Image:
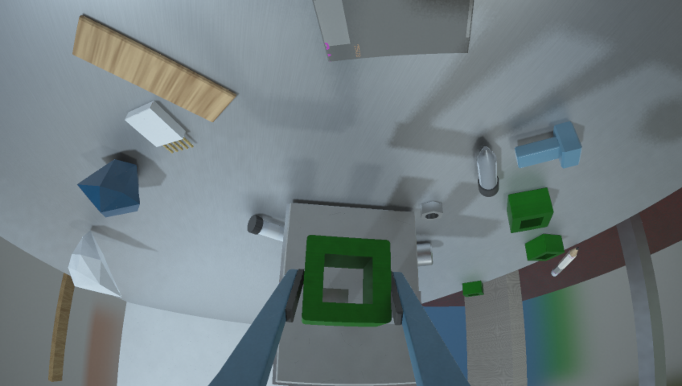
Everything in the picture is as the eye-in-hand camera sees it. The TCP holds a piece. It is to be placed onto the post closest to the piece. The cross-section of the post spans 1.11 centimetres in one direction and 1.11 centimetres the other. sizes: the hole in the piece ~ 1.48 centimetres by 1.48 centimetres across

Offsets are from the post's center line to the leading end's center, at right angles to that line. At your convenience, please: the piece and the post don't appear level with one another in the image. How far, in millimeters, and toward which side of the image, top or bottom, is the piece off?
Toward the top, 1 mm
